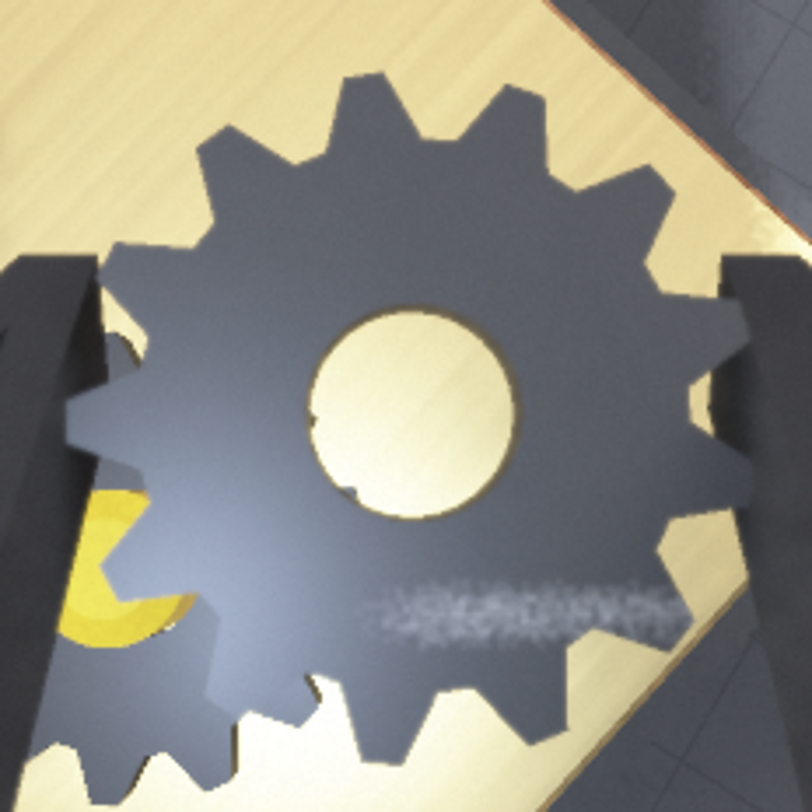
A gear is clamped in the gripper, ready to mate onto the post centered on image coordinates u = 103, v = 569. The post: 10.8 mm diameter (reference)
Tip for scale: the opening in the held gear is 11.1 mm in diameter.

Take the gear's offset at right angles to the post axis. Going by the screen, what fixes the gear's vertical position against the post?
Bring it lower
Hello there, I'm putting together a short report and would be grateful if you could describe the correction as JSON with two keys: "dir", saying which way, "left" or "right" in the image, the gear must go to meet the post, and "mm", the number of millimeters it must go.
{"dir": "left", "mm": 20.9}
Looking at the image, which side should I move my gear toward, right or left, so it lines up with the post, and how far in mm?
Left, 20.9 mm
